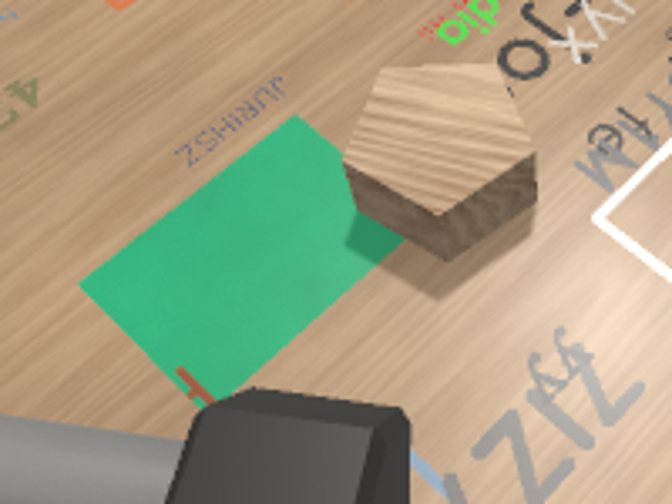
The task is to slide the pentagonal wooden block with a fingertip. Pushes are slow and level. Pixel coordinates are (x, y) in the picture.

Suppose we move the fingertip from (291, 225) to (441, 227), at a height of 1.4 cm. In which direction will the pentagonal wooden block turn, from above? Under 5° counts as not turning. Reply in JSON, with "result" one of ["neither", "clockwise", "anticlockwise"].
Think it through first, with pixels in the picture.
In the picture, it goes mostly right.
The center of mass is at (443, 156).
The push's line passes below the center of mass.
Pushing right, below the center of mass, turns it counterclockwise.
Answer: {"result": "anticlockwise"}
